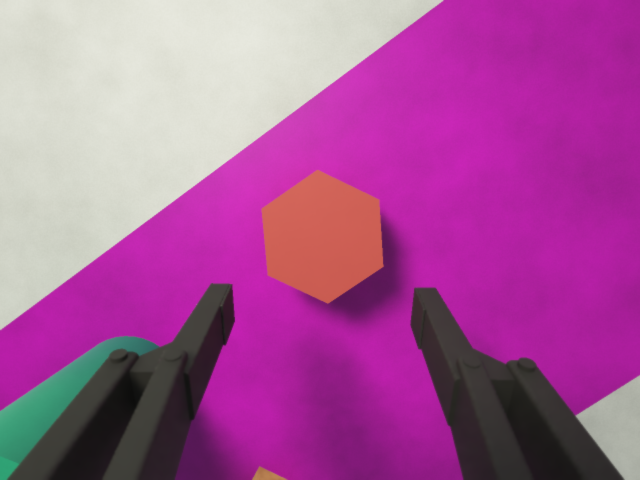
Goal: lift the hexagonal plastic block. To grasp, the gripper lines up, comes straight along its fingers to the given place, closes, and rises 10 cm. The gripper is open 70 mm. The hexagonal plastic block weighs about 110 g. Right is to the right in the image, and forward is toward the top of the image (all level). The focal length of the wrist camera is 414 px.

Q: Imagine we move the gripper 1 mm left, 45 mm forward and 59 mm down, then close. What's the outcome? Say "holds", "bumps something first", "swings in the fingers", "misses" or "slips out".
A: holds
